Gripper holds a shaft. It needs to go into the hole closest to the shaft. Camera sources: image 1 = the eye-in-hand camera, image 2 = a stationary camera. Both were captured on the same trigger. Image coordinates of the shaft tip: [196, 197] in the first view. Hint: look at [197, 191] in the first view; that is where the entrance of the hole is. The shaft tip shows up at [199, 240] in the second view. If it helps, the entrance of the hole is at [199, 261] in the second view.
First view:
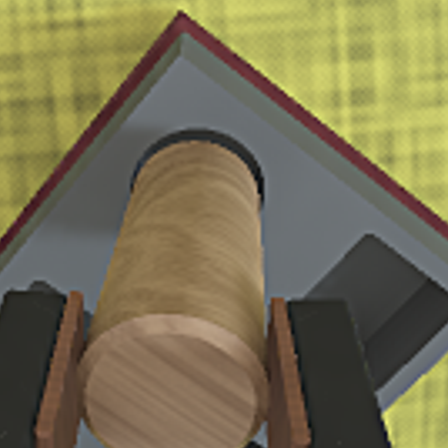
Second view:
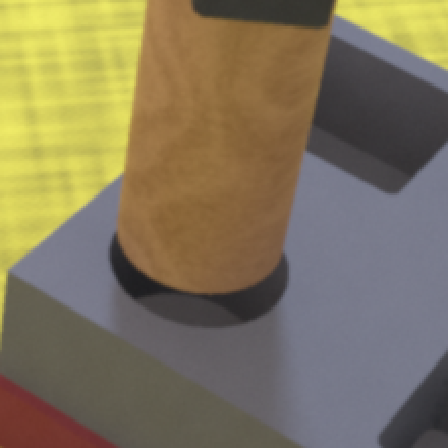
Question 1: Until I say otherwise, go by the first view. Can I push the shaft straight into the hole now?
Yes. It's lined up and straight, so slide it straight in.
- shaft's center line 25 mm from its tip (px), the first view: [190, 243]
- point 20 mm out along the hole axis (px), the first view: [196, 228]
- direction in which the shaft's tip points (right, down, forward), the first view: [0.07, -0.23, 0.97]
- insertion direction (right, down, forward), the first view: [0.04, -0.26, 0.96]
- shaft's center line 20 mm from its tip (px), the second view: [214, 154]
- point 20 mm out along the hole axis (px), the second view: [217, 175]
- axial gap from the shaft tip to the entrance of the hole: 5.3 mm
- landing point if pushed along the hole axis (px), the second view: [194, 262]
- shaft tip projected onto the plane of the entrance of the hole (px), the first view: [196, 188]
